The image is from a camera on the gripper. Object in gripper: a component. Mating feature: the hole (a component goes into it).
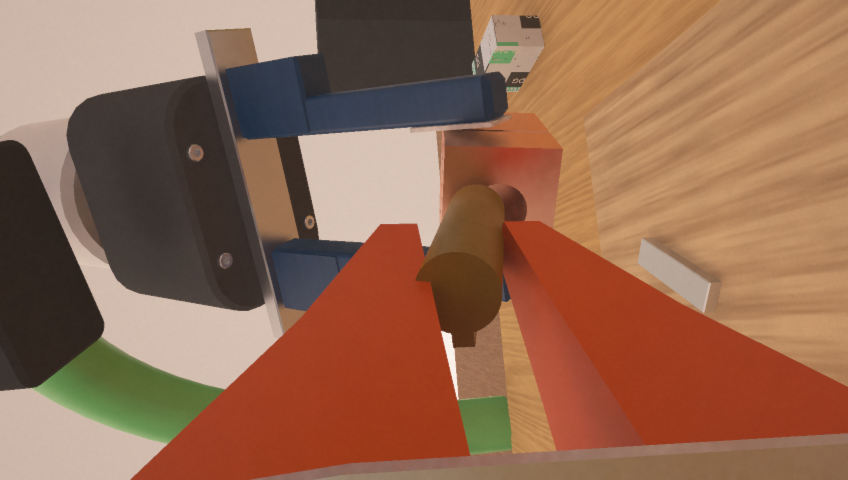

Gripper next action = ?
Tilt the component's rear end 5.1 deg right and 9.0 deg to the far side, pivoting on its tip. Roll it 9.6 deg clockwise, as seen from its rear end. Shift the component 4.9 mm right and 1.6 mm to the far side. Then guide it straight in.
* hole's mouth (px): (498, 211)
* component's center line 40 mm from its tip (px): (462, 272)
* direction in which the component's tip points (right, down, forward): [0.14, -0.29, 0.95]
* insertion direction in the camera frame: [0.02, -0.41, 0.91]
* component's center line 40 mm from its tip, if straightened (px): (493, 303)
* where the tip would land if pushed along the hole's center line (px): (476, 209)
